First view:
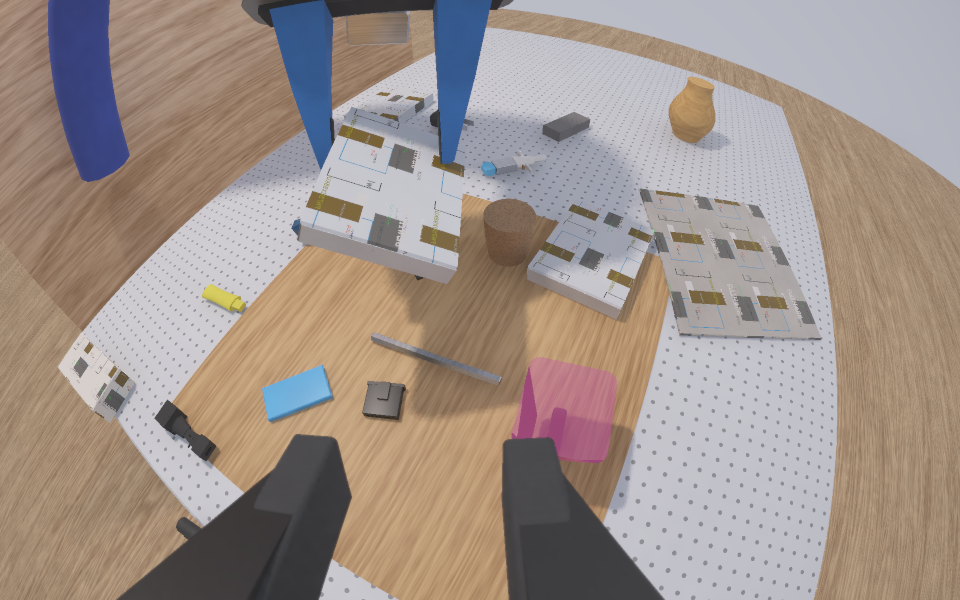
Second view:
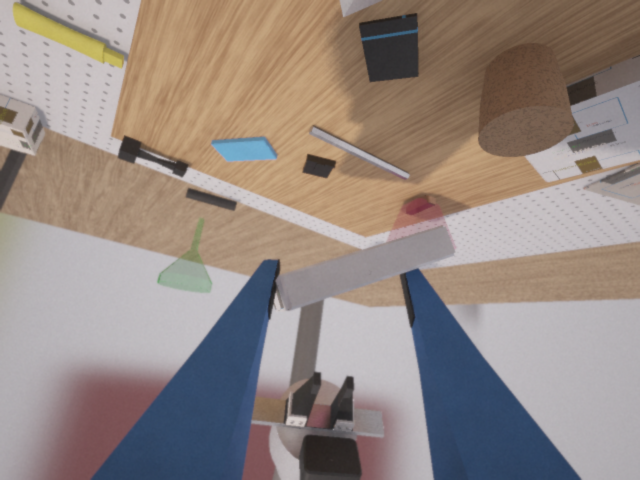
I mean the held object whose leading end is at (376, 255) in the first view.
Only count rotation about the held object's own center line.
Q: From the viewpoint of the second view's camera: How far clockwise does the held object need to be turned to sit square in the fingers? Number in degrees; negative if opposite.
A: 22
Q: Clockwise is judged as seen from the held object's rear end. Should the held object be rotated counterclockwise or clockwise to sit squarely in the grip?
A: Clockwise
